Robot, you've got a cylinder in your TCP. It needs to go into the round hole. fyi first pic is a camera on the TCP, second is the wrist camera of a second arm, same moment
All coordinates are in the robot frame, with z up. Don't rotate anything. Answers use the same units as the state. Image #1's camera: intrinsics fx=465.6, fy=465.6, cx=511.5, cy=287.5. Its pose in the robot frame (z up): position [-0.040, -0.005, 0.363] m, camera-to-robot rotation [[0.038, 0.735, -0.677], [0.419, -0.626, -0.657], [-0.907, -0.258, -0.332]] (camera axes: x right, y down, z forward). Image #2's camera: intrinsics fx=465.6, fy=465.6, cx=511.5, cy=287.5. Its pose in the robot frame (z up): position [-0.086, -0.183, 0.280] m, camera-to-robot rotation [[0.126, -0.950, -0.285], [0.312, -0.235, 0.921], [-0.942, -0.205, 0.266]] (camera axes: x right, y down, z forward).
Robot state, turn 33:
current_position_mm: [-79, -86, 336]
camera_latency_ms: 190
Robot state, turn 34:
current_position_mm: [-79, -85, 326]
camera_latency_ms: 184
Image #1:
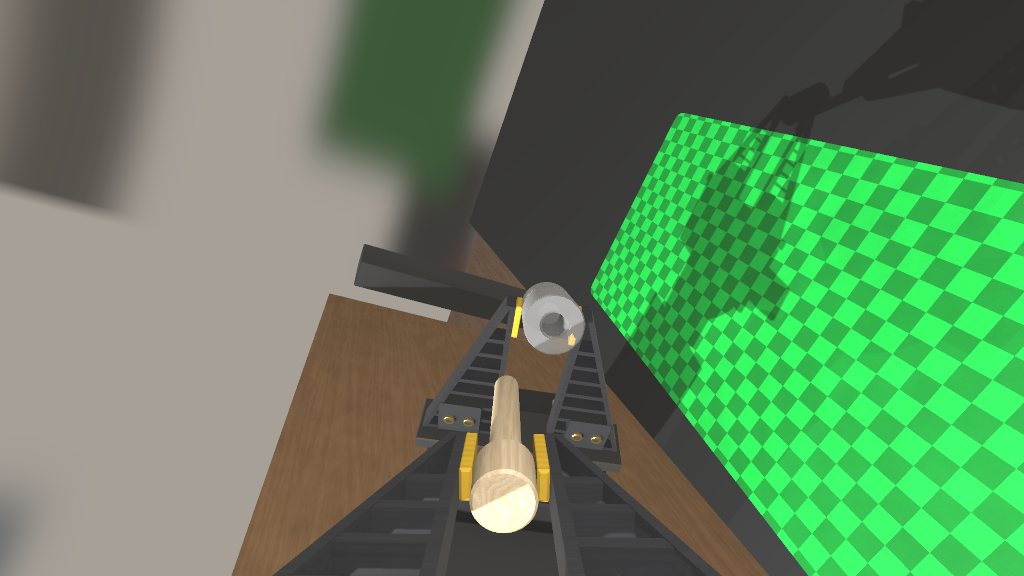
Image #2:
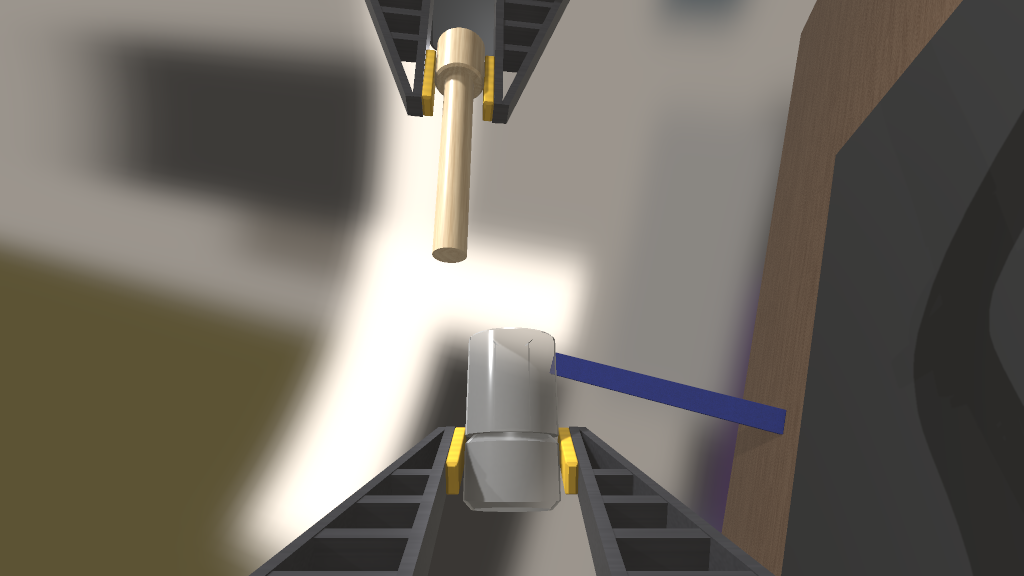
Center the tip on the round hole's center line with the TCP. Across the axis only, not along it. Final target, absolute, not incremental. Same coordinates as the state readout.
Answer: [-88, -69, 318]
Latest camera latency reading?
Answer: 184 ms
